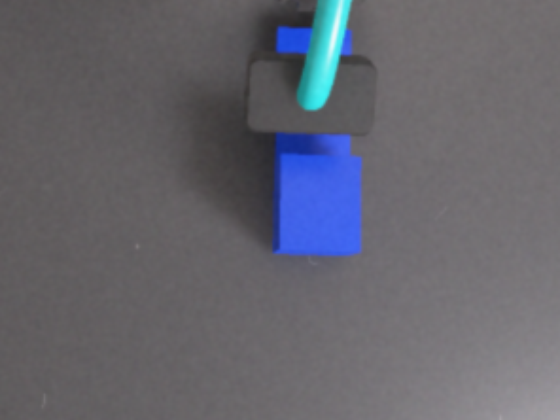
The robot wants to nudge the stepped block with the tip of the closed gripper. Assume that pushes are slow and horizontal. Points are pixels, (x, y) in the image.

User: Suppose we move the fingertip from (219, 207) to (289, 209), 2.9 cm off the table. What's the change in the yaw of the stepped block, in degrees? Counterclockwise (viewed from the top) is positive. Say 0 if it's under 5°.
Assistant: 16
